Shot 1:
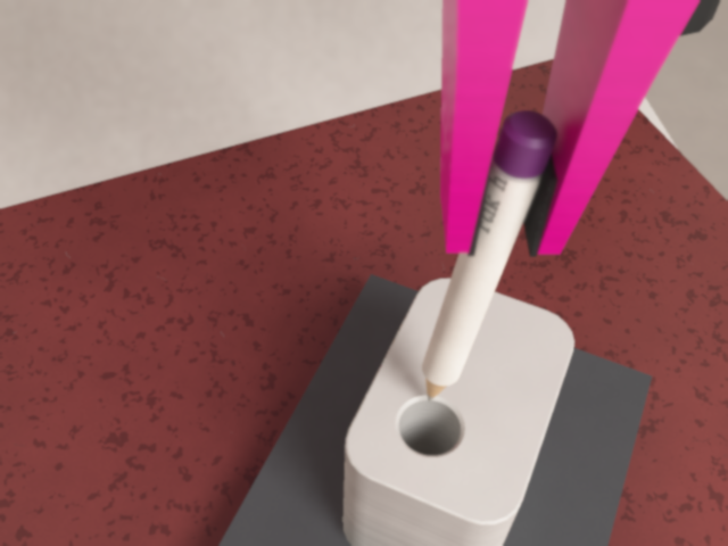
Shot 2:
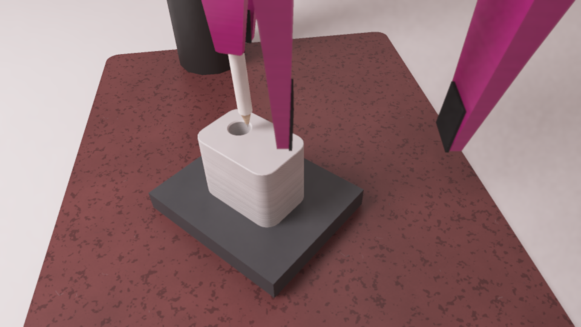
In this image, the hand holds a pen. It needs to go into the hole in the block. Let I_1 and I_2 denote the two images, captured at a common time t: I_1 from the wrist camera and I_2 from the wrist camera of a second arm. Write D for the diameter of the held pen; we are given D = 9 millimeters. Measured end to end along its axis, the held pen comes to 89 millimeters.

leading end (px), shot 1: [429, 399]
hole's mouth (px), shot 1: [430, 425]
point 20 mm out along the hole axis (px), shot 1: [438, 382]
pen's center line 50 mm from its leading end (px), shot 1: [476, 273]
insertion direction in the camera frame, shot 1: [-0.02, 0.62, 0.79]
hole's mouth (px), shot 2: [239, 127]
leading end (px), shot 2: [247, 126]
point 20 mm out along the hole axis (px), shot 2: [236, 102]
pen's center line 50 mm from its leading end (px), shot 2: [238, 64]
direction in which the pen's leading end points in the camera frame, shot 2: [0.04, 0.66, 0.75]
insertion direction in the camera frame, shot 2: [0.02, 0.73, 0.68]
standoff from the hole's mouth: 1.8 mm
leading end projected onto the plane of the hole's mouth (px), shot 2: [248, 129]
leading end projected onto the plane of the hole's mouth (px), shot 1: [428, 403]
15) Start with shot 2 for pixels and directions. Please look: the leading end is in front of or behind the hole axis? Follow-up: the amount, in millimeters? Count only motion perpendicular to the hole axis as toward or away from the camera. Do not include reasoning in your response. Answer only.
in front, 2.5 mm
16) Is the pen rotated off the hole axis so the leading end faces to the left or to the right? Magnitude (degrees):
right, 2.0°
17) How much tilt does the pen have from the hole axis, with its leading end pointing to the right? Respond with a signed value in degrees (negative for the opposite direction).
2.0
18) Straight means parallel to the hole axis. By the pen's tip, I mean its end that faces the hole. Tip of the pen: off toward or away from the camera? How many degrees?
Away, 5.0°
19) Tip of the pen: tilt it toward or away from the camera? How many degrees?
Toward, 5.0°
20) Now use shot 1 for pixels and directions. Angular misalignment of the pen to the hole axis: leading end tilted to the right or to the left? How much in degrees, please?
left, 5.2°
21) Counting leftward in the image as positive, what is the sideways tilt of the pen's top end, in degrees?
-5.2°
